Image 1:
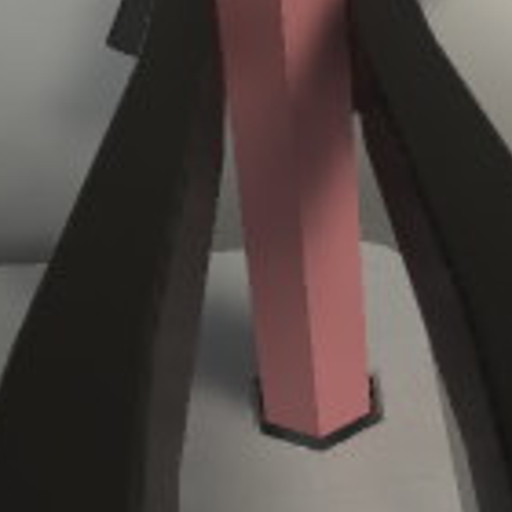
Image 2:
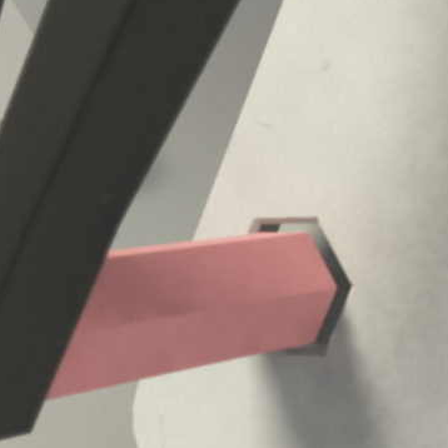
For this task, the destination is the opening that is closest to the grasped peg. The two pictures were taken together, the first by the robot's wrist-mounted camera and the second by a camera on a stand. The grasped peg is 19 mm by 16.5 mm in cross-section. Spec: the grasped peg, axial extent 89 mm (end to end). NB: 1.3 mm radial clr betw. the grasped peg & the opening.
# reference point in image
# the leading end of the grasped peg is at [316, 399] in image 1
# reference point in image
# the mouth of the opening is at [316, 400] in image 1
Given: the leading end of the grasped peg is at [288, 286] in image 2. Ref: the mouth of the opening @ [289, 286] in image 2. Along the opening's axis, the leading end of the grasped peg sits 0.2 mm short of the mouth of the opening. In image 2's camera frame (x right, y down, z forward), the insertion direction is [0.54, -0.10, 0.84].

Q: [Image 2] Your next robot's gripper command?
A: It's lined up and straight, so slide it straight in.
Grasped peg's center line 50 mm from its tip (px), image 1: [293, 142]
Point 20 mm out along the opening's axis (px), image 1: [307, 307]
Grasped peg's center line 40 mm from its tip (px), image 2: [103, 317]
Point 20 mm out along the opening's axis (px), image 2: [203, 301]
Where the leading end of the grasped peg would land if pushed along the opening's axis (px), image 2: [289, 286]
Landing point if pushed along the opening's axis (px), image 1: [316, 400]
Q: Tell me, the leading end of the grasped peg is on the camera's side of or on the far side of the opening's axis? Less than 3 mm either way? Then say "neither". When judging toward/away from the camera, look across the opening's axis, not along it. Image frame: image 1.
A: neither
